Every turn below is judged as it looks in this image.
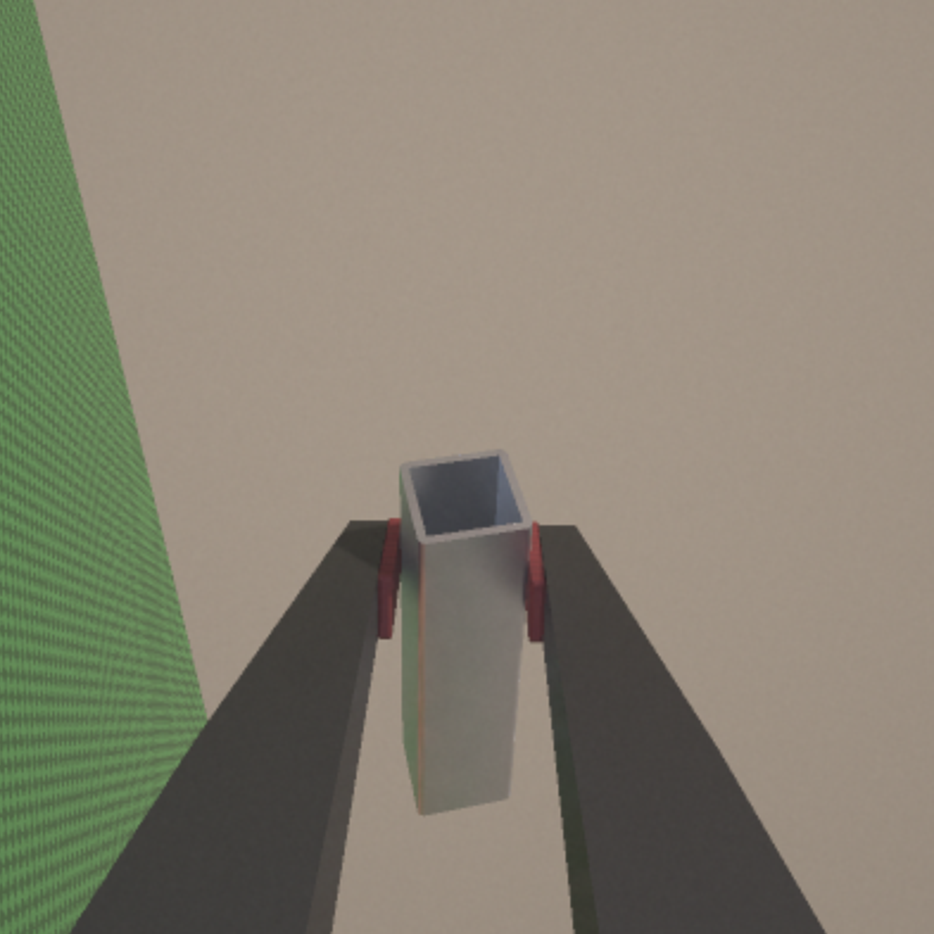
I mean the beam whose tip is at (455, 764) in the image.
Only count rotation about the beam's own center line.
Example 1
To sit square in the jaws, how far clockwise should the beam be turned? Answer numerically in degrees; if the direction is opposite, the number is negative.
14
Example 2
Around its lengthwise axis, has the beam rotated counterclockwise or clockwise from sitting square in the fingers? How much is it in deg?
Counterclockwise, 14°
